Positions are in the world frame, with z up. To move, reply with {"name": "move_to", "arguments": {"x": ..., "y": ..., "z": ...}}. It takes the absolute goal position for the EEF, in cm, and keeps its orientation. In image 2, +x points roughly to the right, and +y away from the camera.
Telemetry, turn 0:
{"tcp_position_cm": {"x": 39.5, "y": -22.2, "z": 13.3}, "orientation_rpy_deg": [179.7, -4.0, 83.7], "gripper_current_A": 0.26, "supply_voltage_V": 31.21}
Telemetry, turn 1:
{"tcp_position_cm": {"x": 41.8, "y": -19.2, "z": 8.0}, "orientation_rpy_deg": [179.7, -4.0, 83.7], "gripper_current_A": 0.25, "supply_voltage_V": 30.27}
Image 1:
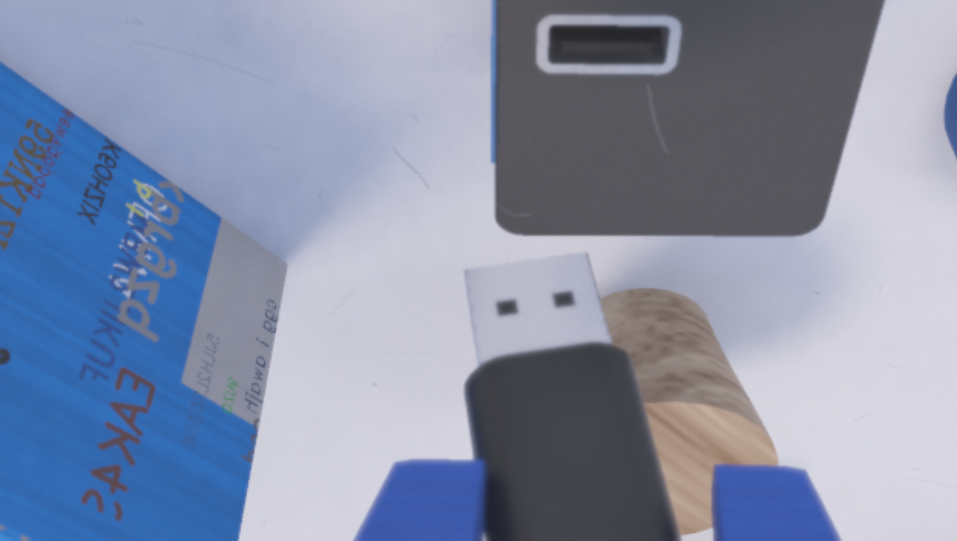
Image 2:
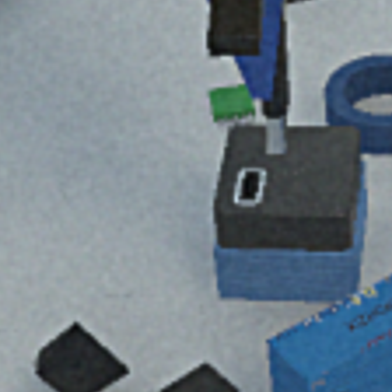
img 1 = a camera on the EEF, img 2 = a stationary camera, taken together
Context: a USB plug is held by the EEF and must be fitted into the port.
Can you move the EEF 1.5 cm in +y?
{"name": "move_to", "arguments": {"x": 41.8, "y": -17.7, "z": 8.0}}
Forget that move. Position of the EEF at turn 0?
{"x": 39.5, "y": -22.2, "z": 13.3}
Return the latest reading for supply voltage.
30.27 V
